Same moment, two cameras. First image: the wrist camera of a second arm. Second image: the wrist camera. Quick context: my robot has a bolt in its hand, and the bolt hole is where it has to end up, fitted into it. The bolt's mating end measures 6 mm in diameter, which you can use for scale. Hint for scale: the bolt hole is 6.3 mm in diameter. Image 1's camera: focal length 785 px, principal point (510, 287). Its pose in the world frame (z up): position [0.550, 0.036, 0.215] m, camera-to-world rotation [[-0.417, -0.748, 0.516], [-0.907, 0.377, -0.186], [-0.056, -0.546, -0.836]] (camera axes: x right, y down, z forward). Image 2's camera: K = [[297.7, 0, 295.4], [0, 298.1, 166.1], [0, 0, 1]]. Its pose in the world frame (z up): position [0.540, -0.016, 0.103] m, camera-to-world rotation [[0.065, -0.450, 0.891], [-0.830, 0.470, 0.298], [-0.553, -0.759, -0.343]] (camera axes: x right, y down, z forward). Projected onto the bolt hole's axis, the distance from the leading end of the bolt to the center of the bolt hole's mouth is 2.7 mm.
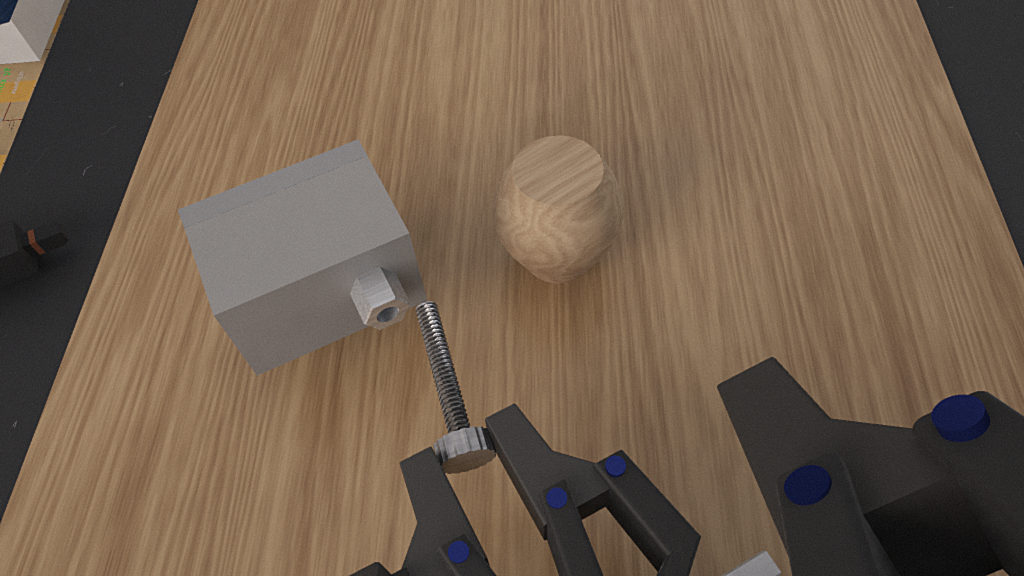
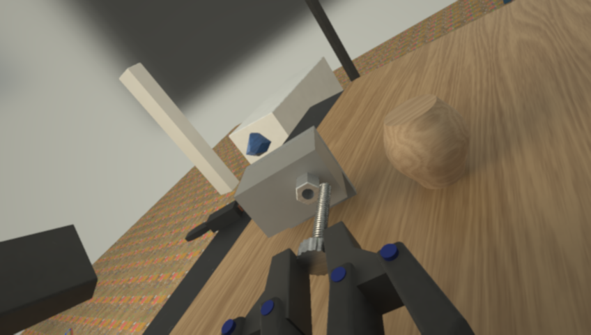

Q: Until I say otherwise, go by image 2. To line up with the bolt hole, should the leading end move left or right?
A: left
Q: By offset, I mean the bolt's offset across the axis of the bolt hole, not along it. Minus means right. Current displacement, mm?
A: -8.6 mm
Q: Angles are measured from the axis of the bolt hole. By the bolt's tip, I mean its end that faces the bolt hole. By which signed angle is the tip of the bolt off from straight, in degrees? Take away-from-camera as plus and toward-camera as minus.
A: -8.2°
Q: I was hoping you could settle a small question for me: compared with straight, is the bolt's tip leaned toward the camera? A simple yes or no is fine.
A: Yes
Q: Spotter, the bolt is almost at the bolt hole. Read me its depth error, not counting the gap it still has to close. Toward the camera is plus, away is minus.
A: +5.0 mm
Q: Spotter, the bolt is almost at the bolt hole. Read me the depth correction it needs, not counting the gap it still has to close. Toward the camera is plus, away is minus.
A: -5.0 mm
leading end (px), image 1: (426, 306)
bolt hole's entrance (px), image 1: (387, 314)
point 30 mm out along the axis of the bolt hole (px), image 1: (432, 406)
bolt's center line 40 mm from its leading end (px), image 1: (463, 445)
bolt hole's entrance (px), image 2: (308, 194)
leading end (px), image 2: (325, 187)
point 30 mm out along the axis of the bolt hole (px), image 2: (307, 232)
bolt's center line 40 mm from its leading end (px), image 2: (317, 254)
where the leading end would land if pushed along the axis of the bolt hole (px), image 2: (325, 184)
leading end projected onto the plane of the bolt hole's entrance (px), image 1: (422, 299)
